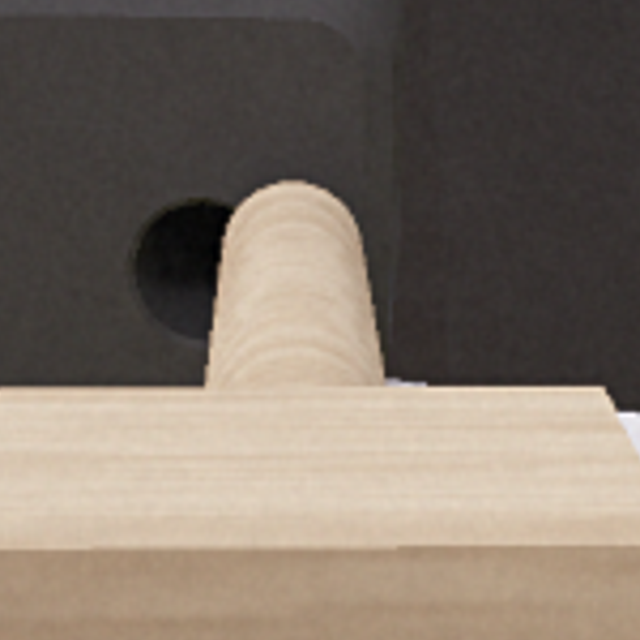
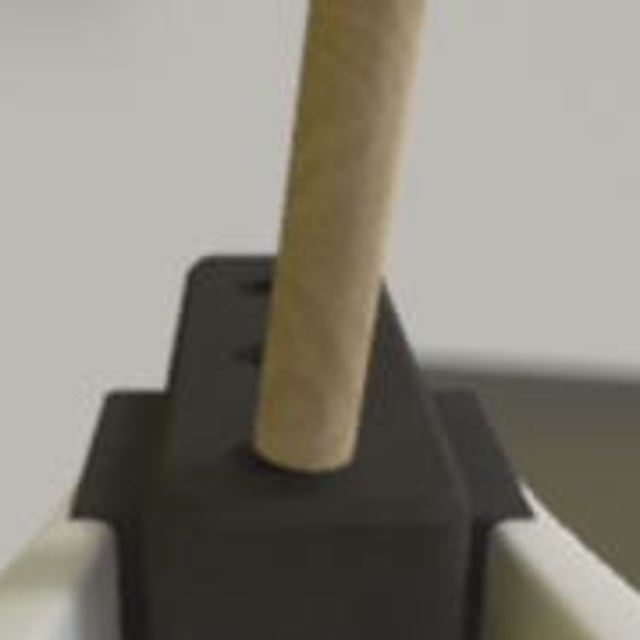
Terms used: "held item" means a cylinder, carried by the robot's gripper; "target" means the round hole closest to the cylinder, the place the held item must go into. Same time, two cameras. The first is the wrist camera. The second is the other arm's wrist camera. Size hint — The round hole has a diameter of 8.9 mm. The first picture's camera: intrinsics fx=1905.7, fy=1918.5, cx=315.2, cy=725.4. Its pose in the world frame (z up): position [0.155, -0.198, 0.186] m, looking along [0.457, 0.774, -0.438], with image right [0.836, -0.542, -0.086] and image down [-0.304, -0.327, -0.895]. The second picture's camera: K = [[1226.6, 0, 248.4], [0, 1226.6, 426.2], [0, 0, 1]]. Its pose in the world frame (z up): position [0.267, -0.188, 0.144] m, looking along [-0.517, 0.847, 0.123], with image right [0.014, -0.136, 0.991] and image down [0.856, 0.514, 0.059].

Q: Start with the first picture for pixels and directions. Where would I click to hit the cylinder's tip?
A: (292, 253)
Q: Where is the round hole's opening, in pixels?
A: (203, 275)
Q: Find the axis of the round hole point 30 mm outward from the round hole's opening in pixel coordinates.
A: (131, 479)
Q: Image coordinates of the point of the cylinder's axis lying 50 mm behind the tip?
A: (299, 551)
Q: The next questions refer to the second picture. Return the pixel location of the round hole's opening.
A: (272, 452)
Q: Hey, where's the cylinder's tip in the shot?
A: (303, 446)
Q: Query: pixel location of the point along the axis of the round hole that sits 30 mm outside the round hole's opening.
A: (275, 112)
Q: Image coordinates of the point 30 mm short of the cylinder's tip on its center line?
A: (354, 90)
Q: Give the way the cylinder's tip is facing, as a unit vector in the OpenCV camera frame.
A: [-0.11, 0.89, 0.44]
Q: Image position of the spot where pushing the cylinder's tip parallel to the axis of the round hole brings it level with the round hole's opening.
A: (302, 478)
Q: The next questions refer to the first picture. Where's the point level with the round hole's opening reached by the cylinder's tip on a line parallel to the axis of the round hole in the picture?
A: (296, 238)
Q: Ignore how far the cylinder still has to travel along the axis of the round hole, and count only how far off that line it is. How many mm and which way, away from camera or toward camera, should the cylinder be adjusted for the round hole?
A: 4 mm away from the camera.
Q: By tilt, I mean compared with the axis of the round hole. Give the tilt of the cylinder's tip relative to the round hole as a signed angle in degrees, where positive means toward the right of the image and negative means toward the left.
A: -3°
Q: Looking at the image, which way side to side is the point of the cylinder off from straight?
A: Left
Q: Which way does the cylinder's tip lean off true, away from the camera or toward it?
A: Away
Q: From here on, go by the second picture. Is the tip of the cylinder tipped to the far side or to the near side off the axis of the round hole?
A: Far side
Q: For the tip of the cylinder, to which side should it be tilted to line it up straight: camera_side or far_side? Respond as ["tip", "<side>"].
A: ["tip", "camera_side"]
